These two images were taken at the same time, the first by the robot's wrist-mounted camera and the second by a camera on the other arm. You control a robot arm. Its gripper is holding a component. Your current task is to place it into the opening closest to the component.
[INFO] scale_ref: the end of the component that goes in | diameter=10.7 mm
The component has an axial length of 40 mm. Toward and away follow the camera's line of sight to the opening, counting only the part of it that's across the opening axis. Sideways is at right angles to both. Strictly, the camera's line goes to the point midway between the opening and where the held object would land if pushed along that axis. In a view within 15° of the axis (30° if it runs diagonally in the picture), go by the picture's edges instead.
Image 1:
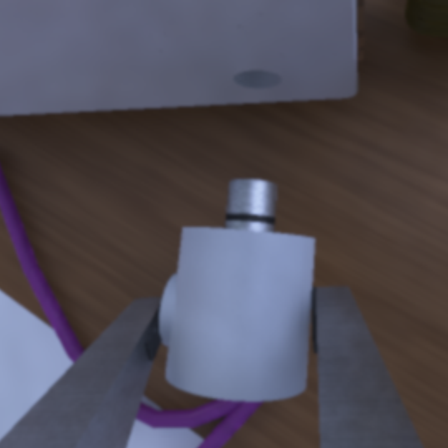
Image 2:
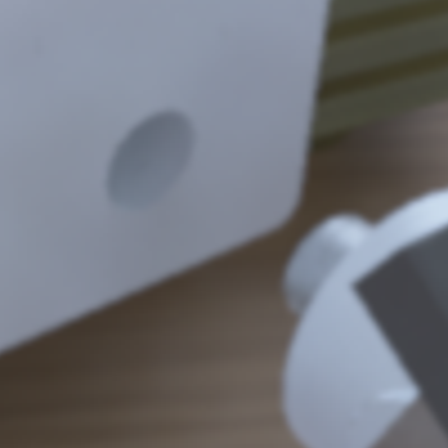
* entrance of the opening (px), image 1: (257, 80)
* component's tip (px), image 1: (253, 183)
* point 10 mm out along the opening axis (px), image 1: (257, 121)
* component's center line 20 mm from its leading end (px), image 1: (245, 276)
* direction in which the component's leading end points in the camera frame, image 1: [0.08, -0.98, 0.19]
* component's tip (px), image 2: (327, 264)
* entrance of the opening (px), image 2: (150, 161)
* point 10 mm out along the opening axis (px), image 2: (216, 210)
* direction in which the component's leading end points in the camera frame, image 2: [-0.54, -0.48, 0.69]
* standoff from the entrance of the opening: 0.0250 m
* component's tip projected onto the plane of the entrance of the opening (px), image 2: (154, 137)
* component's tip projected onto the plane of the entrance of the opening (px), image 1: (255, 75)

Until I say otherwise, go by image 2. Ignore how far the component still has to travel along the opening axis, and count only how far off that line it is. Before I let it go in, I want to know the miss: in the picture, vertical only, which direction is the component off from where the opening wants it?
Up

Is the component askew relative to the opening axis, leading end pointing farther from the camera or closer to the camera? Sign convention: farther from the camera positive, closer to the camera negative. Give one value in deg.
4

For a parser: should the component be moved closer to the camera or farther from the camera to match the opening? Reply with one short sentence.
It should be moved farther from the camera.

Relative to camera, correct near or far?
Far

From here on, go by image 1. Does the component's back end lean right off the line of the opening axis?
no
